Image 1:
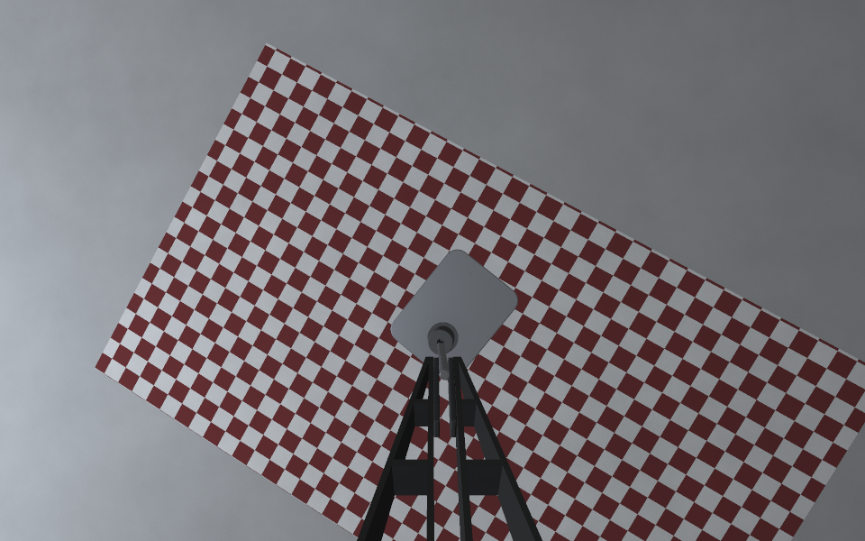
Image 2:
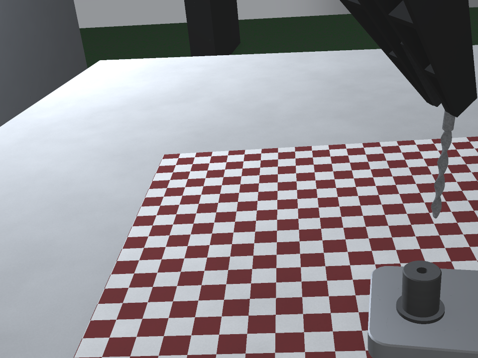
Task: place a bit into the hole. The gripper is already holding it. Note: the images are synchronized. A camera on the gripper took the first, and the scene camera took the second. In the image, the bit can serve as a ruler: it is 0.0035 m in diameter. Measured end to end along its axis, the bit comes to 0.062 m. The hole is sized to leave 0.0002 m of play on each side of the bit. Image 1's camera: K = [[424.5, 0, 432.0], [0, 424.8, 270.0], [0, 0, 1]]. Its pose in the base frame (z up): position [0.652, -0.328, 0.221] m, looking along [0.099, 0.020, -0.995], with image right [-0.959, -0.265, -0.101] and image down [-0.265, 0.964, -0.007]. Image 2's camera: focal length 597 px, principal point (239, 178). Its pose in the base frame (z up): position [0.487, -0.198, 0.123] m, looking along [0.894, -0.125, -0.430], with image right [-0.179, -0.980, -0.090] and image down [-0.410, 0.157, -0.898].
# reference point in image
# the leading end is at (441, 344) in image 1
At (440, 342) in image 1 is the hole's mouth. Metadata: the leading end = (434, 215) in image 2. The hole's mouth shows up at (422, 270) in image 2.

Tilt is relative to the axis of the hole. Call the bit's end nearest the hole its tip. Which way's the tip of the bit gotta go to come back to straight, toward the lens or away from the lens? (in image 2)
Toward
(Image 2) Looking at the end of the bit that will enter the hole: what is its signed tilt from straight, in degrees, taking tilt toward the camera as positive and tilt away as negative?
-4°
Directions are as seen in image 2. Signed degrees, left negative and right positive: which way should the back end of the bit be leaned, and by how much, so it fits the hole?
-4°
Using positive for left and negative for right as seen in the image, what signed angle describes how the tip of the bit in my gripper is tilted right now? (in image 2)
4°
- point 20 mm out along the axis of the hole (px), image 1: (437, 348)
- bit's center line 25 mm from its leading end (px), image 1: (442, 354)
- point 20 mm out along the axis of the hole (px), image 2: (424, 224)
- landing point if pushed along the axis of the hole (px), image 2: (431, 270)
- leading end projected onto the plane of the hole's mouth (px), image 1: (444, 337)
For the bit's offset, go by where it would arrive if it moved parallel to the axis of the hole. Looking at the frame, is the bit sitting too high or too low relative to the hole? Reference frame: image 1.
Too high
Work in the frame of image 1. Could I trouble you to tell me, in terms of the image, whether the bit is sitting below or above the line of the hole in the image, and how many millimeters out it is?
Above, 2.6 mm
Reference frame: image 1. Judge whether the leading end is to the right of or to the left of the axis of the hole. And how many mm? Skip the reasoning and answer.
2.2 mm right
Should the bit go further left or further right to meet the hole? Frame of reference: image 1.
left
